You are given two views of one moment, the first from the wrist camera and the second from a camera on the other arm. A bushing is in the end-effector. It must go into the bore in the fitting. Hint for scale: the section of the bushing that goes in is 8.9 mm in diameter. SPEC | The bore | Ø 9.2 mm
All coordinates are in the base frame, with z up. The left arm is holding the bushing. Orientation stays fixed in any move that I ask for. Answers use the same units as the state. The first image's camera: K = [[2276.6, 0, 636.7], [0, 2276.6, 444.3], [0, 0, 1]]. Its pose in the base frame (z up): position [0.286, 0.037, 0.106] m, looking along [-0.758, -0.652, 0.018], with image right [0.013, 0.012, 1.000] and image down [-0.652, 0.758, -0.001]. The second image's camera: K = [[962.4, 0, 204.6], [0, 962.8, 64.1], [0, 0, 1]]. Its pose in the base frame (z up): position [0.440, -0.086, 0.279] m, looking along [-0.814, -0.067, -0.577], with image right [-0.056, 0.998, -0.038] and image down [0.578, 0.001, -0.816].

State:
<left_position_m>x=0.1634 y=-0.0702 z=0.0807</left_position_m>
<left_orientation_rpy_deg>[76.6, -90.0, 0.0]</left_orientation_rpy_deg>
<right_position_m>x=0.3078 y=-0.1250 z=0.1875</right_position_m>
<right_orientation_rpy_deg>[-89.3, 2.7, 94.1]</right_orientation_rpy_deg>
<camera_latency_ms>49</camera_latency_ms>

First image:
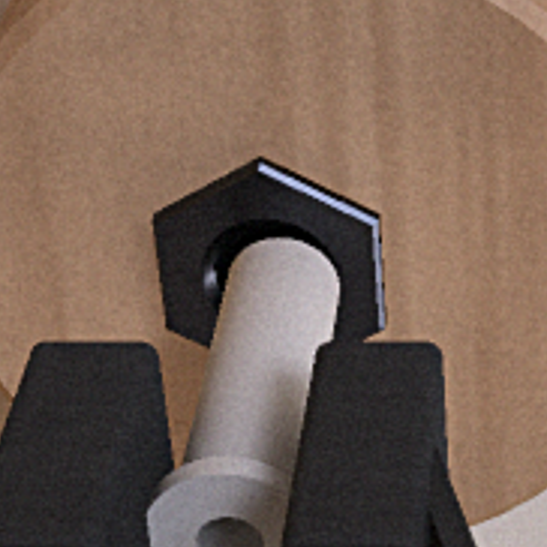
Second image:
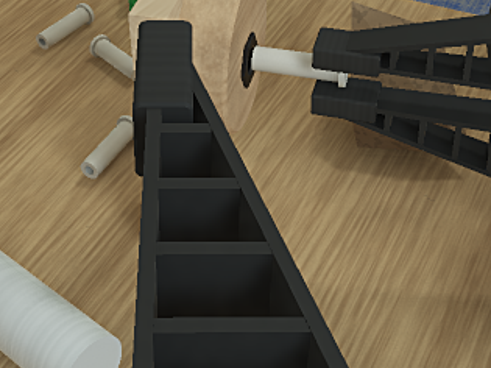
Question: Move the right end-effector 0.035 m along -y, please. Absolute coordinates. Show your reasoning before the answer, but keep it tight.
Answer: Now at x=0.3078 y=-0.1250 z=0.1875
Move by x=0.0000 y=-0.0350 z=0.0000
x: 0.3078 + 0.0000 = 0.3078
y: -0.1250 - 0.0350 = -0.1600
z: 0.1875 + 0.0000 = 0.1875
Answer: x=0.3078 y=-0.1600 z=0.1875

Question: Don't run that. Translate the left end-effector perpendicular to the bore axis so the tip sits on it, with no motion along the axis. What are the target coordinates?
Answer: x=0.1634 y=-0.0702 z=0.0794
